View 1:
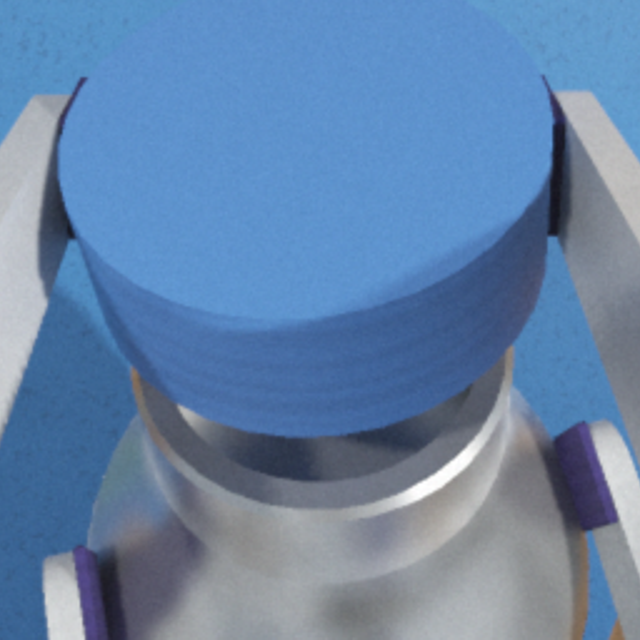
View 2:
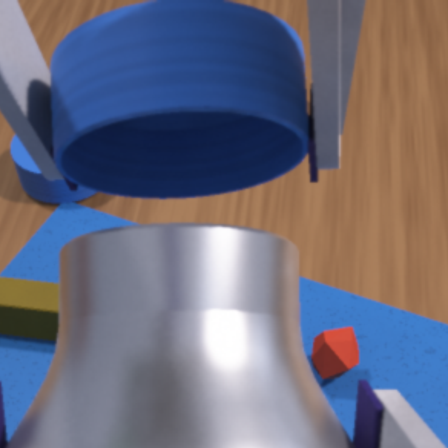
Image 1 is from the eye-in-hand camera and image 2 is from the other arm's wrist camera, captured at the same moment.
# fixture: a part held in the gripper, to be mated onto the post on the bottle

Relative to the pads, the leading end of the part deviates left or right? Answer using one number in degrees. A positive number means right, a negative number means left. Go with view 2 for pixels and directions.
5

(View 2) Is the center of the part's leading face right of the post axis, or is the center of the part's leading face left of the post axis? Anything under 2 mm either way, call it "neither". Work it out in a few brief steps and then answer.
Leading end at [181, 161], post at [178, 251]
Gap along the axis ≈ 19.4 mm
Pushed straight on, it lands at [182, 251]
Its miss has a component of 3.3 px right
Scale that way ≈ 4.72 px/mm
Offset = 3.3 / 4.72 = 0.7 mm
So: neither

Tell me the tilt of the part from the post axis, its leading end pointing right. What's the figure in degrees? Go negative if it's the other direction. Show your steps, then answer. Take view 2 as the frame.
Leading end at [181, 161]
20 mm back along its center line: [177, 70]
If it were straight, that would be at [181, 69]
The difference has a component of 4.4 px left
At about 4.65 px/mm, that's 4.4 / 4.65 = 0.9 mm
Its back end leans asin(0.9 / 20) = 3° that way, so its leading end points right
So: 3
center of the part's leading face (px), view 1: [319, 238]
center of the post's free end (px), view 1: [320, 337]
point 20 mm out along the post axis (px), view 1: [313, 236]
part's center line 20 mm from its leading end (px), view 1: [302, 118]
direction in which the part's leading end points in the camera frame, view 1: [0.10, 0.76, 0.64]
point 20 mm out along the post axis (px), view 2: [178, 158]
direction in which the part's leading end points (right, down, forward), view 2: [0.05, 1.00, -0.07]
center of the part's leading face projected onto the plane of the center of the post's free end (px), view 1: [325, 335]
